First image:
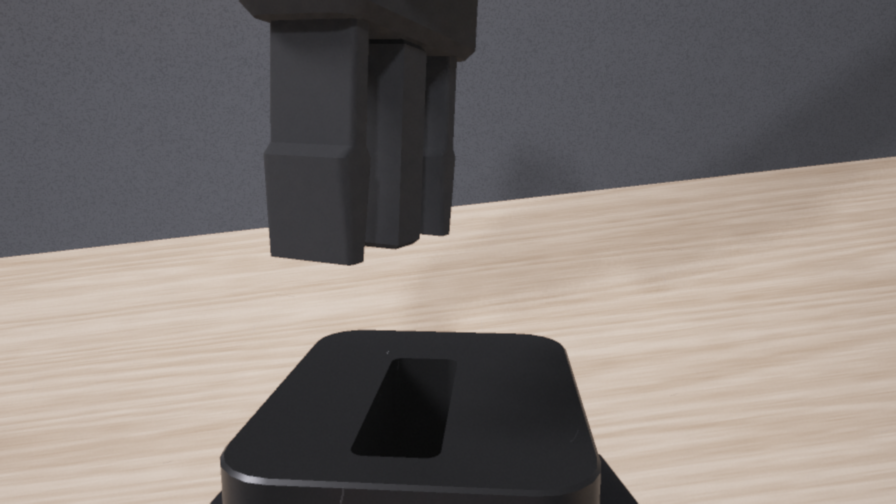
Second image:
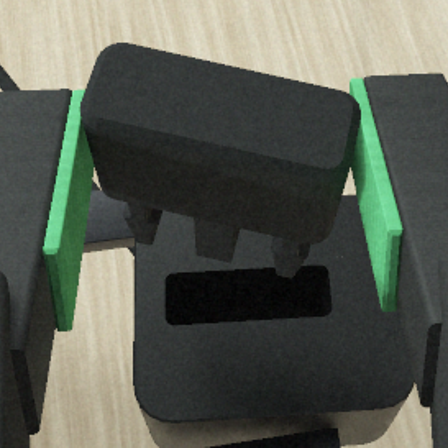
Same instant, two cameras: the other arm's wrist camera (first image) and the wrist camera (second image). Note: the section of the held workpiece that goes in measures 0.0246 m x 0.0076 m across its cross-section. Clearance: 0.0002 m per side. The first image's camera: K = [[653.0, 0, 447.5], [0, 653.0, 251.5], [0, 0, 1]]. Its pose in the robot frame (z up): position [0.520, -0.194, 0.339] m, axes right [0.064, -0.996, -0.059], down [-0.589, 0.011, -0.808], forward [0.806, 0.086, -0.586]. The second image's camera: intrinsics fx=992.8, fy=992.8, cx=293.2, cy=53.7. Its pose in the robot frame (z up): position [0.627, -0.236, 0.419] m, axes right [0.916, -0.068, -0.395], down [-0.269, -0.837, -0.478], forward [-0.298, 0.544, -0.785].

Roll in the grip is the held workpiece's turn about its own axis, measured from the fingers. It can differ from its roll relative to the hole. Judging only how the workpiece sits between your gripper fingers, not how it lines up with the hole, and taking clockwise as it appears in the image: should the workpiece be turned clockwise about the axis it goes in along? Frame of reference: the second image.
No
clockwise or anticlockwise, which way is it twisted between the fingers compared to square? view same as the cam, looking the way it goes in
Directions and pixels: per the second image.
clockwise
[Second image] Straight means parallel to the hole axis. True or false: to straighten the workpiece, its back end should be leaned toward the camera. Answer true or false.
false
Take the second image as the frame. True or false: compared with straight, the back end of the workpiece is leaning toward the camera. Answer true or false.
true
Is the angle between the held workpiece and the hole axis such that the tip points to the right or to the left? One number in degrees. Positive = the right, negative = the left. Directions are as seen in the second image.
-1
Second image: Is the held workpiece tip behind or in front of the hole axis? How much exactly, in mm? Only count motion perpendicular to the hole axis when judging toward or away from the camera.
3.1 mm behind
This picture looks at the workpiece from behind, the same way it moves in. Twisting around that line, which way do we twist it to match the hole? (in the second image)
Counterclockwise.
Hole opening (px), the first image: x=412, y=399
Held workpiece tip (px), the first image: x=372, y=243
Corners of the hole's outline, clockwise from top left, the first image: x=393, y=357, x=458, y=359, x=440, y=459, x=347, y=455
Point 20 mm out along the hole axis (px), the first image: x=410, y=209
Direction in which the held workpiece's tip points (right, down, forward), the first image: [-0.04, 0.99, 0.16]
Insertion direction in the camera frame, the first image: [0.00, 0.98, 0.18]
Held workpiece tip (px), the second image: x=220, y=234
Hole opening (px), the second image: x=248, y=294
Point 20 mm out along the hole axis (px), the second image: x=248, y=247
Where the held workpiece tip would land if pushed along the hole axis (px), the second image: x=222, y=275
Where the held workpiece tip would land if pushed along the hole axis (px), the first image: x=375, y=412
